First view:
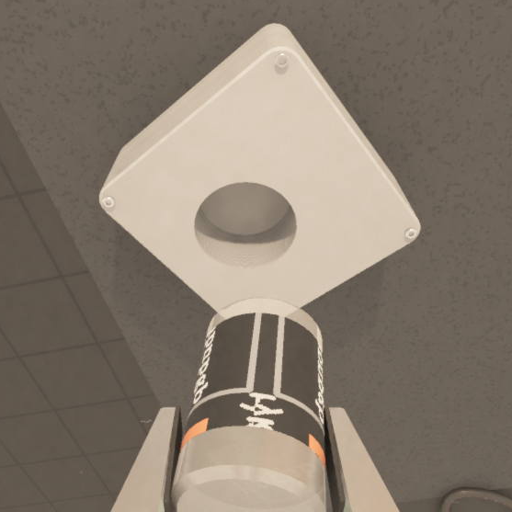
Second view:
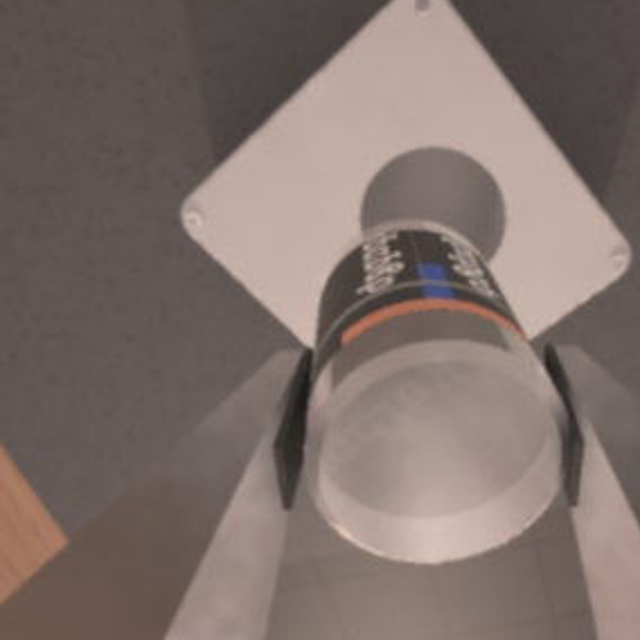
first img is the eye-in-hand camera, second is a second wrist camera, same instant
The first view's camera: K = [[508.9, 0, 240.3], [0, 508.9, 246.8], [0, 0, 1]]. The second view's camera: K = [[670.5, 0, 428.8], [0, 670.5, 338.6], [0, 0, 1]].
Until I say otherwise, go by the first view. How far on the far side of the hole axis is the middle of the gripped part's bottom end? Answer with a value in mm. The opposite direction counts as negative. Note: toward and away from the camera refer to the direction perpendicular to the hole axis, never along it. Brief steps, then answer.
The first view: leading end at [264, 336], hole at [245, 228]
The second view: leading end at [407, 301], hole at [433, 221]
Let g be the gap along the axis, d the offset away from the first view's camera, and s the offset to the right in the first view
s ≈ 5.7 mm
In the first view it looks 35.0 mm out along the axis: 0.53 g + 0.85 d - 0.02 s = 35.0
In the second view it looks 16.7 mm out along the axis: 0.31 g - 0.95 d + 0.04 s = 16.7
Solving: g = 61.7 mm, d = 2.8 mm
Final answer: +2.8

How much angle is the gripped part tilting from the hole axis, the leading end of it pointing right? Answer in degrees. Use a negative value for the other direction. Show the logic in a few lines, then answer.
Leading end at [264, 336]
50 mm back along its center line: [249, 483]
If it were straight, that would be at [272, 481]
The difference has a component of 22.9 px left
At about 4.1 px/mm, that's 22.9 / 4.1 = 5.6 mm
Its rear end leans asin(5.6 / 50) = 6° that way, so its leading end points right
Final answer: +6

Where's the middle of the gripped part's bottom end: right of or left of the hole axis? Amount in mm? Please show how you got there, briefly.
Leading end at [264, 336], hole at [245, 228]
Gap along the axis ≈ 62.1 mm
Pushed straight in, it lands at [258, 233]
Its miss has a component of 13.3 px right
Scale that way ≈ 2.36 px/mm
Offset = 13.3 / 2.36 = 5.6 mm
Final answer: 5.6 mm right
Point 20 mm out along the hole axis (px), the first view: [245, 255]
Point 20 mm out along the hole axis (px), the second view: [433, 244]
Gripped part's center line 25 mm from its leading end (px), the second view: [418, 355]
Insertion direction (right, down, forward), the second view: [0.00, -0.47, 0.88]
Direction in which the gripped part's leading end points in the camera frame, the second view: [-0.11, -0.44, 0.89]
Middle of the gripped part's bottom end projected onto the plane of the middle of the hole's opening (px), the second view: [413, 213]

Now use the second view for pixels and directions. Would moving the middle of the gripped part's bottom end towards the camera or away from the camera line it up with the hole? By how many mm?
2.2 mm away

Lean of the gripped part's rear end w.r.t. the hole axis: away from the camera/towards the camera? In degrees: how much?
2° towards

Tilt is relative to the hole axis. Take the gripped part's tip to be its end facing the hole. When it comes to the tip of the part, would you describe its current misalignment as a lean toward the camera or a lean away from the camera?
Away
